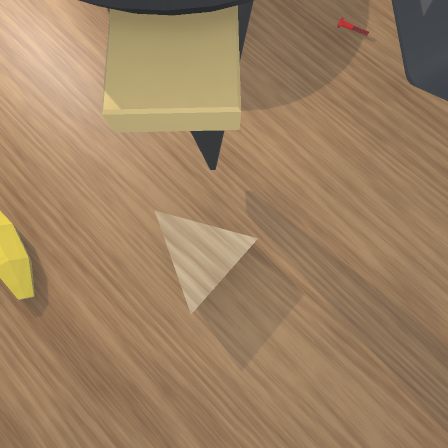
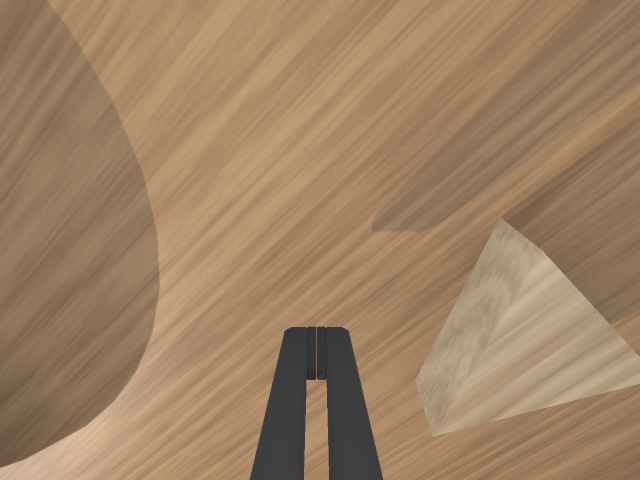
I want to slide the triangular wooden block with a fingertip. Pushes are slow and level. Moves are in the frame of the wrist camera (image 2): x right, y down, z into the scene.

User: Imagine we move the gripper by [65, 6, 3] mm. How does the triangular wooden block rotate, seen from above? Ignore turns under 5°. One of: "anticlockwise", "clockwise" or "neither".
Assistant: neither

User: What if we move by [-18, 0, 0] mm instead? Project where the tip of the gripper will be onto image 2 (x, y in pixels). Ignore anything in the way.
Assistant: [256, 331]

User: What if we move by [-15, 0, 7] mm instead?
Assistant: [269, 326]

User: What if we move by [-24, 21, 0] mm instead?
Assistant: [237, 401]
